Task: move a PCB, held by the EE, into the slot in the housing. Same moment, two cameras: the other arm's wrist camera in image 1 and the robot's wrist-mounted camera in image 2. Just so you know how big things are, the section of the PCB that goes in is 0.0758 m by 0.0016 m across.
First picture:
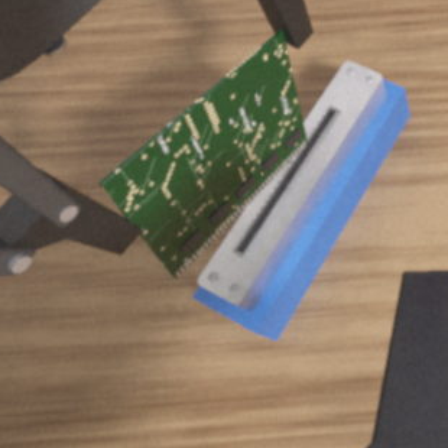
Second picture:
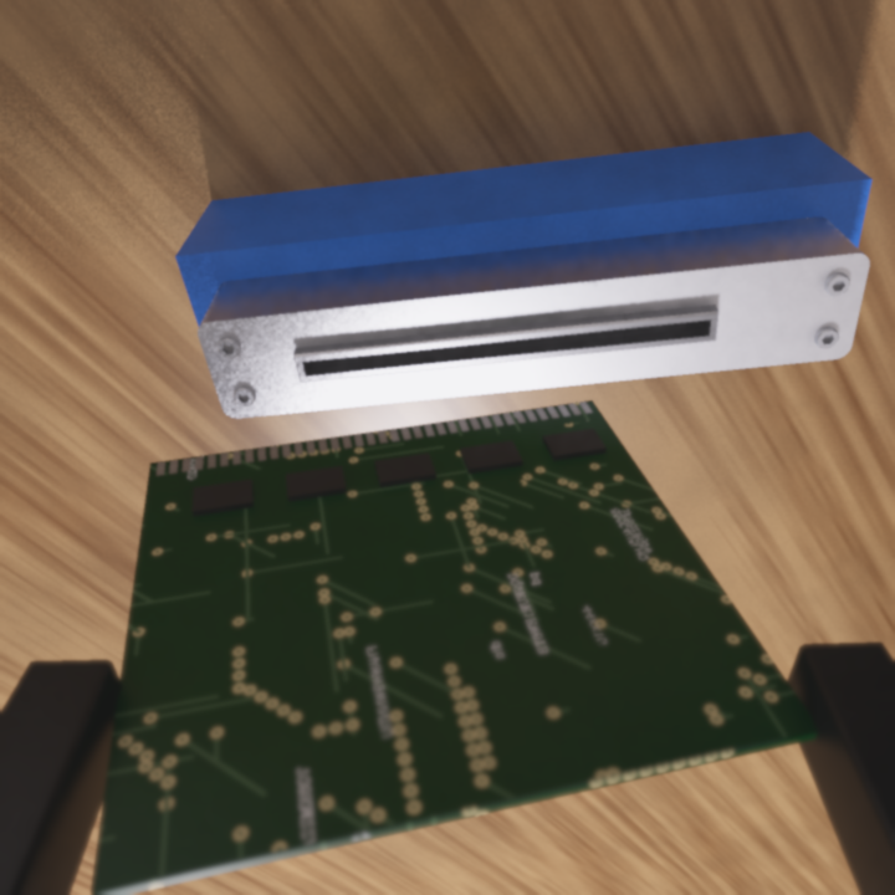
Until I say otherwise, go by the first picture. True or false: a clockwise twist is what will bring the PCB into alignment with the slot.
False
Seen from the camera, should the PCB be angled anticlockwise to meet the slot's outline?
Yes
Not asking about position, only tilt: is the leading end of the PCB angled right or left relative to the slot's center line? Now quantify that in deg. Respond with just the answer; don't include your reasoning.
Left, 5 degrees
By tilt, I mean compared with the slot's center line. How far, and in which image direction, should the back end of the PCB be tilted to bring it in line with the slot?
5° to the left
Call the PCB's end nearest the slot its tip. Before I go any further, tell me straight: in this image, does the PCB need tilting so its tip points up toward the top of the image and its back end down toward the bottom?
Yes
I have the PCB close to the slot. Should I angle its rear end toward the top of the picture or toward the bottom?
Bottom
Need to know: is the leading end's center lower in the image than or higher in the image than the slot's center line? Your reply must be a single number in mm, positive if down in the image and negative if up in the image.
21
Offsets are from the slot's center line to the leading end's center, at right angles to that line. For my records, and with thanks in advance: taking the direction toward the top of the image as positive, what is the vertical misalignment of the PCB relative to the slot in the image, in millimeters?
-21 mm
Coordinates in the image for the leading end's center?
[246, 204]
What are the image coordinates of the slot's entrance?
[289, 176]
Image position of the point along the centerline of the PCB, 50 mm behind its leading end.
[216, 134]
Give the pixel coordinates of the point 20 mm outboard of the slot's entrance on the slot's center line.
[276, 160]
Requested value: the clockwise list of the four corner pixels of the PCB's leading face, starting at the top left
[302, 143], [305, 145], [179, 276], [176, 274]
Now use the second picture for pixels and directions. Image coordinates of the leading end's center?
[381, 433]
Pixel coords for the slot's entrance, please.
[504, 348]
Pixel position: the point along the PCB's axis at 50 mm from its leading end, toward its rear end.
[443, 661]
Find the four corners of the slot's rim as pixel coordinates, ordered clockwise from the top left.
[301, 361], [711, 319], [709, 336], [305, 377]
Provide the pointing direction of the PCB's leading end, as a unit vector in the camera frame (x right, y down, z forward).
[-0.22, -0.57, 0.80]
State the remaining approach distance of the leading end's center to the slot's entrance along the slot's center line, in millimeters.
22 mm
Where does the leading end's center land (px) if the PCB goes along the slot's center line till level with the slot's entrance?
[387, 366]
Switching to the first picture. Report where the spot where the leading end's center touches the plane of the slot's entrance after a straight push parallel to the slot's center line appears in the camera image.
[263, 220]
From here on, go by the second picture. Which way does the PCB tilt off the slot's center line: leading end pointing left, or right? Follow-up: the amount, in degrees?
Left, 12 degrees
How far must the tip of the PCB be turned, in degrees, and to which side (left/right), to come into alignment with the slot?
12 degrees, right
